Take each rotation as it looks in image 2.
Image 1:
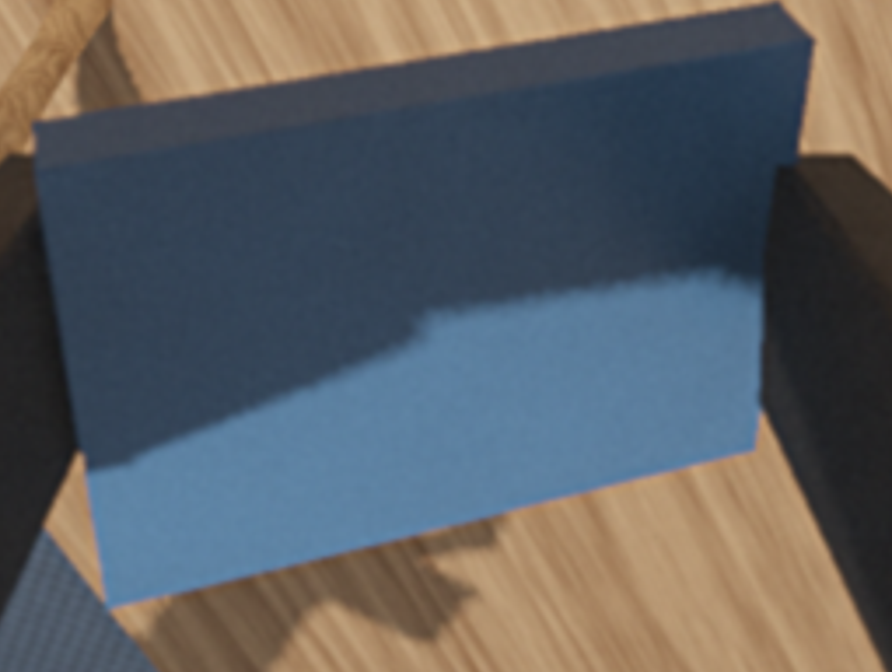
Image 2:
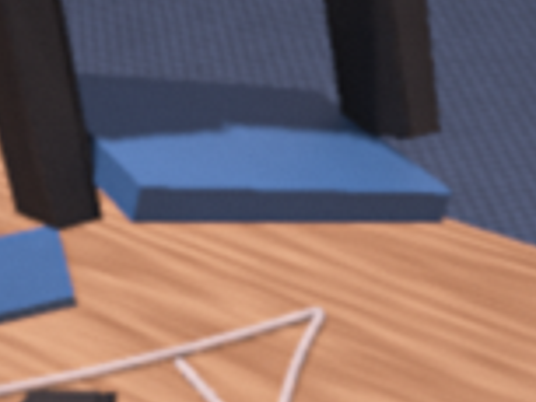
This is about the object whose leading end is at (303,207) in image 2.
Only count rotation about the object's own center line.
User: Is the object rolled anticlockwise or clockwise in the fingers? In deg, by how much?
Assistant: clockwise, 16°

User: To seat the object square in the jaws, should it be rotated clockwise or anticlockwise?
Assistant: anticlockwise
